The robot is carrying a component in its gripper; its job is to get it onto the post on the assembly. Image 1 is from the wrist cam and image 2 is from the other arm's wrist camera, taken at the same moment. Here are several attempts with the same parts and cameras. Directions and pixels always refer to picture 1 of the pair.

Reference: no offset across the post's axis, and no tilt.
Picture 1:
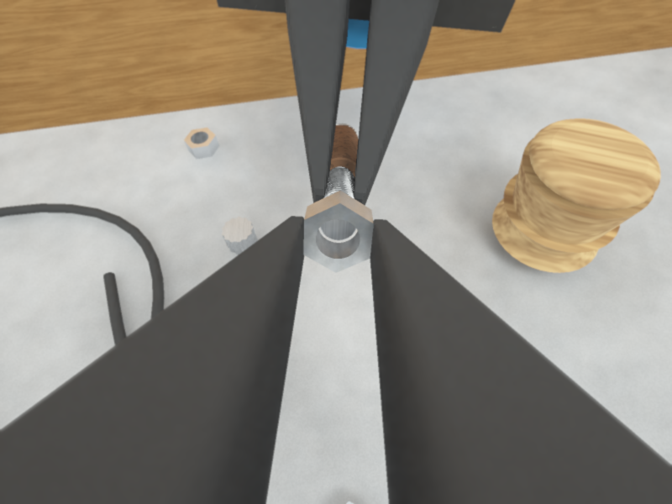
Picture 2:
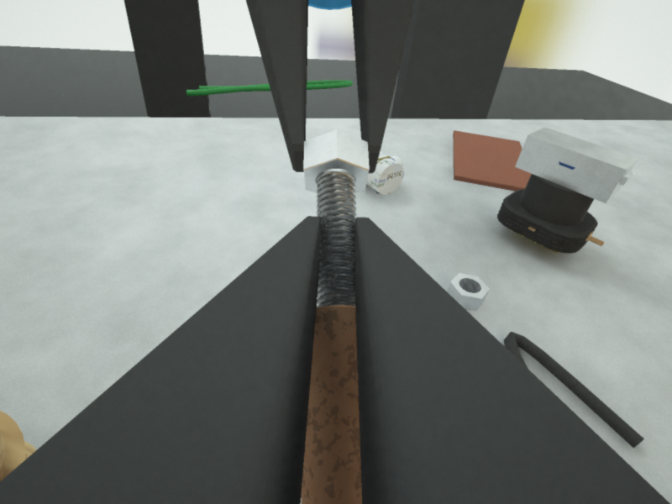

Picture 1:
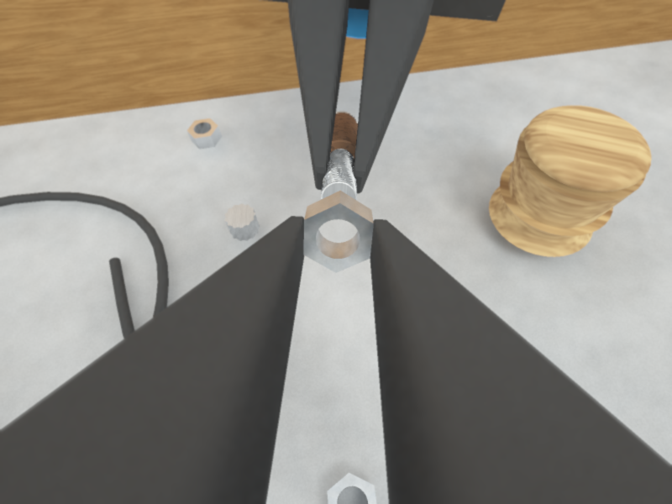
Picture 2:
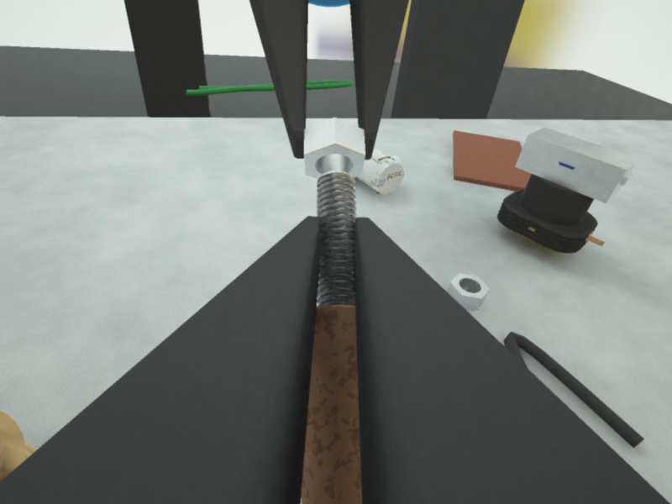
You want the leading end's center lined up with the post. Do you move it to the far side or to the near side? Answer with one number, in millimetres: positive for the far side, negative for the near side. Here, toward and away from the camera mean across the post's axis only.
-4.7
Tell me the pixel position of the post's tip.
(338, 199)
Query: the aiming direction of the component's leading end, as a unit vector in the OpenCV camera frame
[0.02, -0.48, 0.88]
